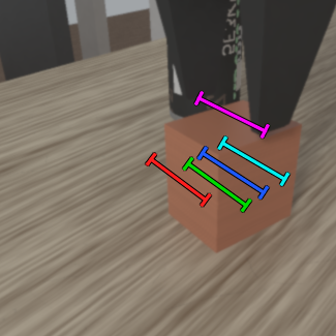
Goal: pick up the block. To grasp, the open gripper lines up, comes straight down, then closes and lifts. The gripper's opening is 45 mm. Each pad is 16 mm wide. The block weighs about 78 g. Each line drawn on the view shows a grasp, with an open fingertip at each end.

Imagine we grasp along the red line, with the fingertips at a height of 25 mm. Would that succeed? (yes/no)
no
